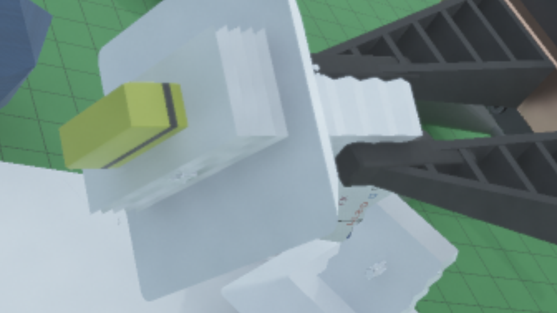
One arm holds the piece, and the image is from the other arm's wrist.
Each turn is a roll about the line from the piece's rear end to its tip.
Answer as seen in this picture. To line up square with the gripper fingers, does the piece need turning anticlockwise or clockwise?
Anticlockwise
